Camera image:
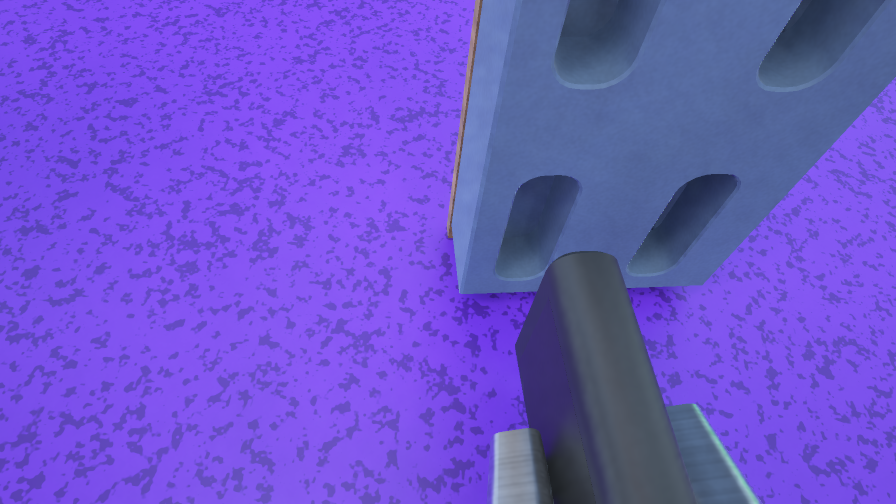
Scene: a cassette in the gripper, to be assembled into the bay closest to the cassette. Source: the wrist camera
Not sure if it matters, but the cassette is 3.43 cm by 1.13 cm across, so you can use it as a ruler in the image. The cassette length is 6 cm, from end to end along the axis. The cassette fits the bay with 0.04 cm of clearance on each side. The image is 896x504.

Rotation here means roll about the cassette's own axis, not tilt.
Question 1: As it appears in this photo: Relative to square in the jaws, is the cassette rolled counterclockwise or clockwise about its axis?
Clockwise

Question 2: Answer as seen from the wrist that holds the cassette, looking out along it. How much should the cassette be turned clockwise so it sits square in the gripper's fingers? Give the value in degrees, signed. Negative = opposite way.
-17

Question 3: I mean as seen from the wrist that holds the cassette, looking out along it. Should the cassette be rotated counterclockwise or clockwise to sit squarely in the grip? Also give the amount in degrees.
Counterclockwise, 17°

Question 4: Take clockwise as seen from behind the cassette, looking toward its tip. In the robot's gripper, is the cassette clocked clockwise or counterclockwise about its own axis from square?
Clockwise
